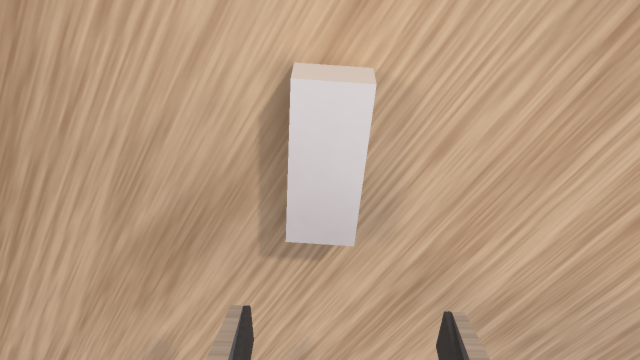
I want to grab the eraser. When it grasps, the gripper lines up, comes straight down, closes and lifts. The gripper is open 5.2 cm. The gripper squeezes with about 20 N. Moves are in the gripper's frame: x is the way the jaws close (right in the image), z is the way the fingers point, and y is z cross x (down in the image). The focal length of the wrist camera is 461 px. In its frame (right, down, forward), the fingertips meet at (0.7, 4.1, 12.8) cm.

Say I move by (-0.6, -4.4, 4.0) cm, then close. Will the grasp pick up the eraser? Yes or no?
Yes
